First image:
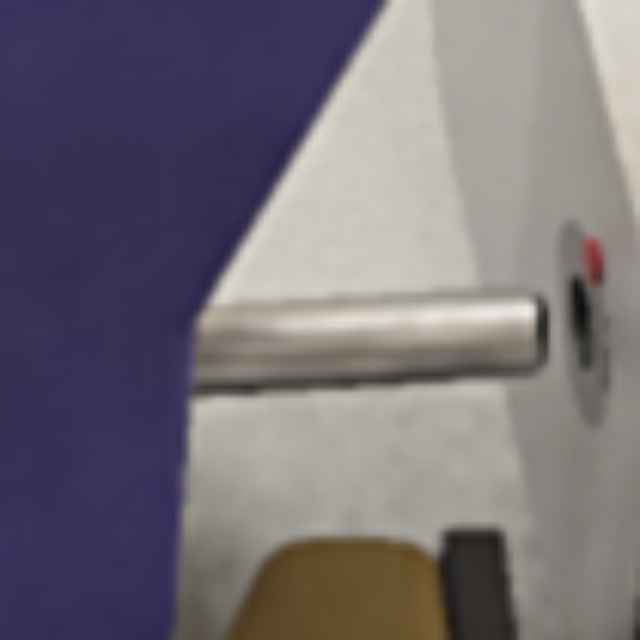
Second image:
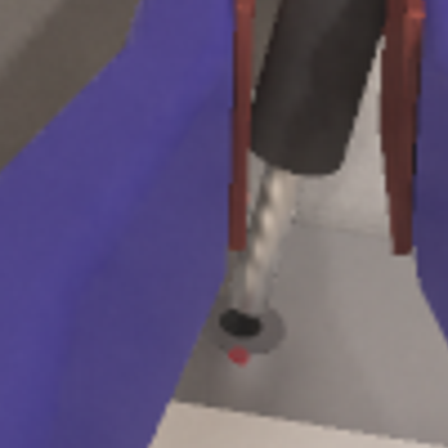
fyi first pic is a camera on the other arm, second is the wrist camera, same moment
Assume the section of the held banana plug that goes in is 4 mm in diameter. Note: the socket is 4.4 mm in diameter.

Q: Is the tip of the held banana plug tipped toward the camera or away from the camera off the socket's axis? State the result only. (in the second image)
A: toward
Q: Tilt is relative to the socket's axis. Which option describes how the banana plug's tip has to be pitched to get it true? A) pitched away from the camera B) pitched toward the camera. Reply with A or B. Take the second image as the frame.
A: A
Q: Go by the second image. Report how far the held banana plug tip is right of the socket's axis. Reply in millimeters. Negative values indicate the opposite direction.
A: 0.2
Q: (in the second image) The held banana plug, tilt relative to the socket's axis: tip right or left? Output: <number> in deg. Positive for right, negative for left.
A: -4
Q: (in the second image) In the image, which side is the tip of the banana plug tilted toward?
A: Left
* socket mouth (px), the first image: (582, 323)
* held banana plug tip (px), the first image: (544, 330)
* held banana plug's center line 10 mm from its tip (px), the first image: (314, 344)
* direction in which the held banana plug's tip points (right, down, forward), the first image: [1.00, -0.06, 0.02]
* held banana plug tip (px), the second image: (245, 307)
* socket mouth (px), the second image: (240, 324)
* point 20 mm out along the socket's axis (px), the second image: (277, 145)
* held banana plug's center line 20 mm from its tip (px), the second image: (298, 128)
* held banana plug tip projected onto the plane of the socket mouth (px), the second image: (242, 320)
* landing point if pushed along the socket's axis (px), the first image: (579, 326)
